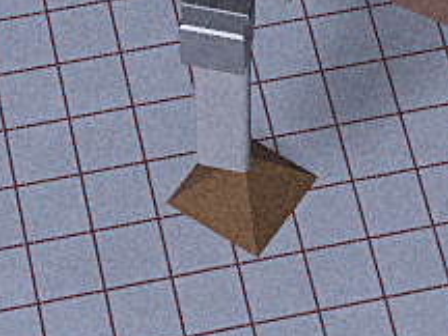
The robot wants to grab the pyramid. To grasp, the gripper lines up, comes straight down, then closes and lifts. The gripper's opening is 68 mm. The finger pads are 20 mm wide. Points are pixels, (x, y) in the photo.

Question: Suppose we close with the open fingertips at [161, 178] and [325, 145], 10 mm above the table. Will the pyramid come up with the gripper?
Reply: No.
